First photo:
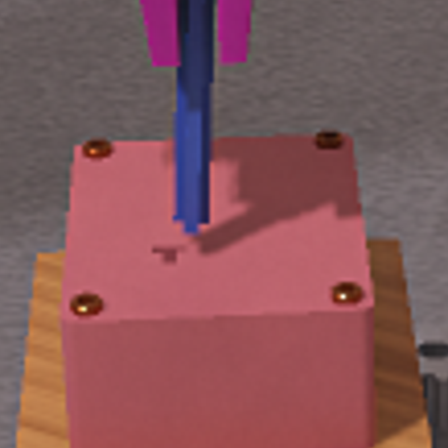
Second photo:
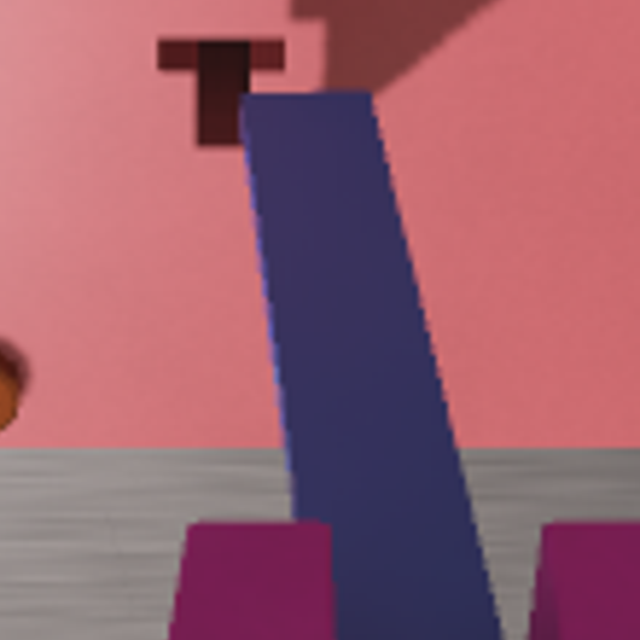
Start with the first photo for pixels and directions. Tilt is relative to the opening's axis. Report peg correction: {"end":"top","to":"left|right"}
{"end":"top","to":"left"}
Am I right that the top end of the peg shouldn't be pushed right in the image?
Yes
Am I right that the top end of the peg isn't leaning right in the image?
No
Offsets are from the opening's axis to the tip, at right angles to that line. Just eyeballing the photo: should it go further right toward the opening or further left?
It should go further left.
